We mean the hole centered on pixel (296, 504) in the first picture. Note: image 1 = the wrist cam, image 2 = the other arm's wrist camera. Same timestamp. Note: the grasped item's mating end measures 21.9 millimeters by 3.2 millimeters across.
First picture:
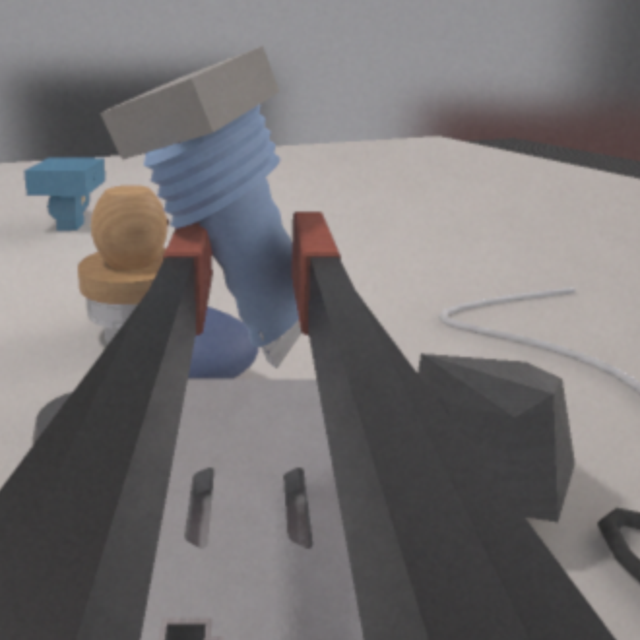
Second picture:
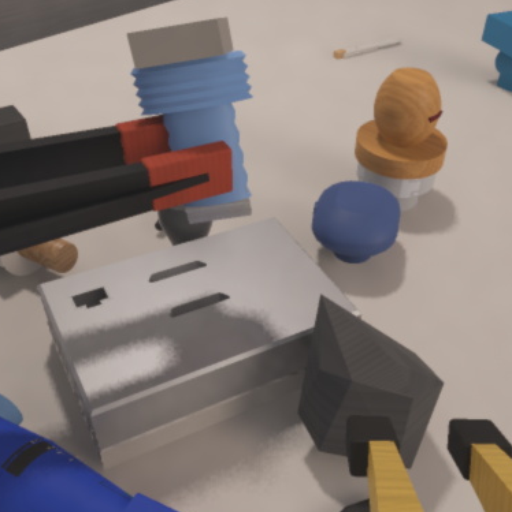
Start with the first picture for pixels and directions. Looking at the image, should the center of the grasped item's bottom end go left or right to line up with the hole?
right
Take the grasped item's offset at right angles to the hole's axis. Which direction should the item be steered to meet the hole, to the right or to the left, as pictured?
It should be steered to the right.
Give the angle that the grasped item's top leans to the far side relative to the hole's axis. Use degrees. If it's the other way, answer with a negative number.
-3
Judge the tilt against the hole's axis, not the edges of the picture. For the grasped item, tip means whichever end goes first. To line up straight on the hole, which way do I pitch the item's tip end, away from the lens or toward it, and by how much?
Toward the lens, 3°
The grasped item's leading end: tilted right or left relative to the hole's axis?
right
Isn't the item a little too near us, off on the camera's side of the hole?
No
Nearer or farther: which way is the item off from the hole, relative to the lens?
Farther
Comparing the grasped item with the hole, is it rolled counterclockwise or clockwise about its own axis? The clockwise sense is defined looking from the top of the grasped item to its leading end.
clockwise
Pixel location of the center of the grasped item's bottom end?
(292, 339)
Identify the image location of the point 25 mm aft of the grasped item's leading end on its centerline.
(250, 239)
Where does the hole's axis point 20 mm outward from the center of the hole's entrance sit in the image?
(298, 425)
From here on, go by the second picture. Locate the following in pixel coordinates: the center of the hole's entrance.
(198, 303)
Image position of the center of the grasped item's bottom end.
(221, 218)
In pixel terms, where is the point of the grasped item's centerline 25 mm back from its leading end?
(205, 144)
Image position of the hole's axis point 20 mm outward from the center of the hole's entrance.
(195, 261)
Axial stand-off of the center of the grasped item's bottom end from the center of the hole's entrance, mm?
34.2 mm
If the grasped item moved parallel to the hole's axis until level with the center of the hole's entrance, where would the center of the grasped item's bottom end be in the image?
(225, 293)
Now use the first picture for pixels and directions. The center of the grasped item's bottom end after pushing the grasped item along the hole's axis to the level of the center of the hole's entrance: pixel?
(289, 469)
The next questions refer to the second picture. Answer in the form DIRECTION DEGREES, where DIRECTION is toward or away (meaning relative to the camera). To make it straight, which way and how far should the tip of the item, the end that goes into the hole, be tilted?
away 20
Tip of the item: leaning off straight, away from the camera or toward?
Toward
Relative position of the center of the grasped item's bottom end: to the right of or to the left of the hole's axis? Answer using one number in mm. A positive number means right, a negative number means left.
+9.9
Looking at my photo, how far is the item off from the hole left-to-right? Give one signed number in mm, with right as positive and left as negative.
+9.9 mm
